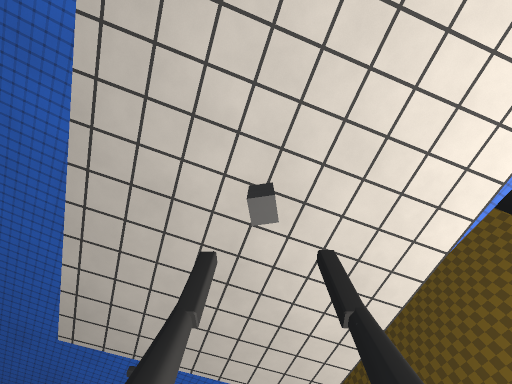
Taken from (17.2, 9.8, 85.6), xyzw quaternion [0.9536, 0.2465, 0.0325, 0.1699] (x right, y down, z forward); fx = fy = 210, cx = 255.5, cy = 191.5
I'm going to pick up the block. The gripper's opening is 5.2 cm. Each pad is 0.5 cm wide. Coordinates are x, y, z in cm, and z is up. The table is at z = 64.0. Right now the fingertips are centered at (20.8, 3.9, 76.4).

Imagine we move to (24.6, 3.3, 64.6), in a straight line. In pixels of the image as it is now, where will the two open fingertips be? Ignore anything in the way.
(267, 207) and (316, 206)

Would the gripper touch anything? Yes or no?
Yes
